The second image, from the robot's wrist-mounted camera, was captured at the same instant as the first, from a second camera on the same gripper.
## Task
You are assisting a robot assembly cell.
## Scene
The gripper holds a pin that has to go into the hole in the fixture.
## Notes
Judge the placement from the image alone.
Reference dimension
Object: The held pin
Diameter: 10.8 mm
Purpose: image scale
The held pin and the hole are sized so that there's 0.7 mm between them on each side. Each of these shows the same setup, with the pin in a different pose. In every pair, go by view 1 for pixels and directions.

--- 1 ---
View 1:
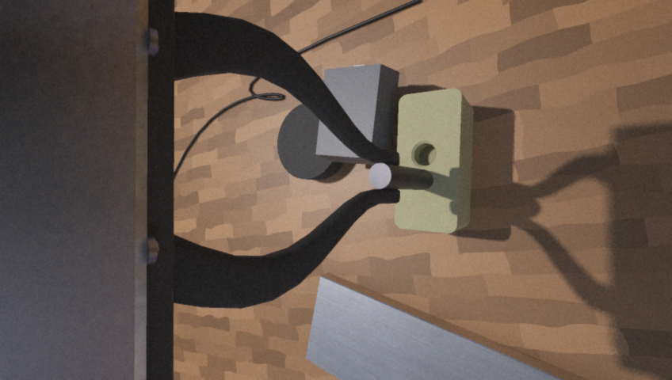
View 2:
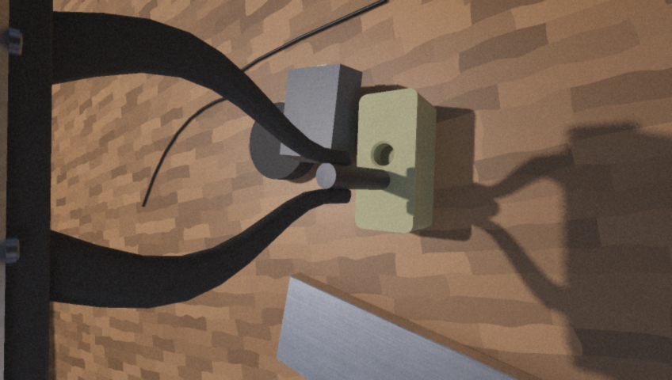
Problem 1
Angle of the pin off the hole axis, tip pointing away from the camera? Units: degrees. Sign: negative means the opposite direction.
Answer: -5

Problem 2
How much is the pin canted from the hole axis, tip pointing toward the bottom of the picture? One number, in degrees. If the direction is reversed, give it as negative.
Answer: -2
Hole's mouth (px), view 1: (424, 154)

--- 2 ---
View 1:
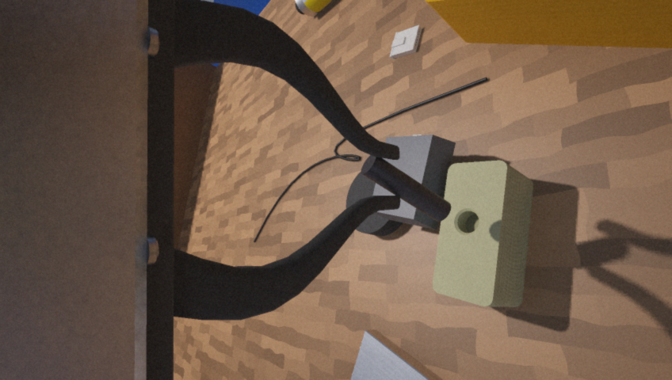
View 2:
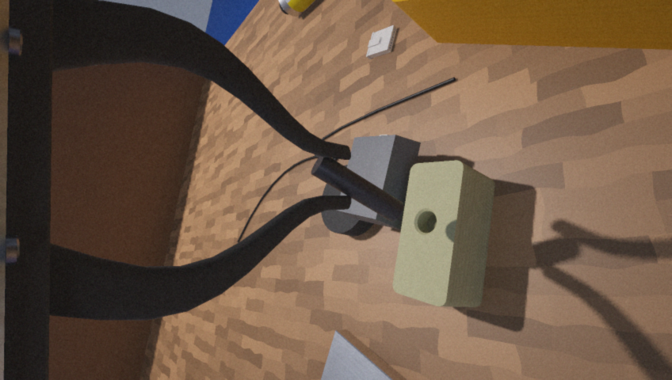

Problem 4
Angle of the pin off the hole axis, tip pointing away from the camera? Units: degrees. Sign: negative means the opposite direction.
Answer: -20

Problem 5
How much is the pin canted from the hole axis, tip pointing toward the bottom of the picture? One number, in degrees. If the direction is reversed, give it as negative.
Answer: 12
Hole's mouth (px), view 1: (466, 221)

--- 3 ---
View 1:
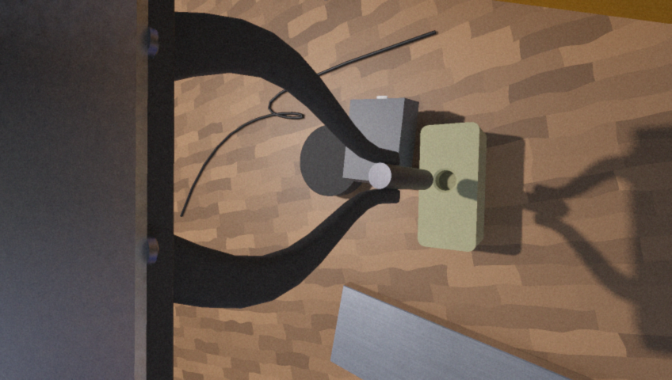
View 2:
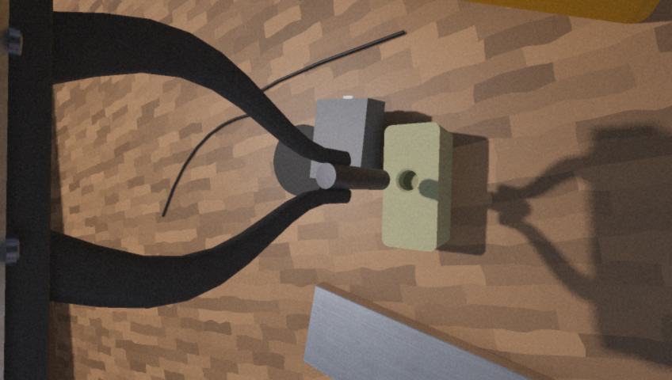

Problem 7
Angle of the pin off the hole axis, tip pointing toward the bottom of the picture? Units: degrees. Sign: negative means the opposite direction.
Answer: 1

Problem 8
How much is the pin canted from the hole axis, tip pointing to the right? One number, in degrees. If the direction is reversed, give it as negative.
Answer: 7
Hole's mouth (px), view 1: (445, 180)
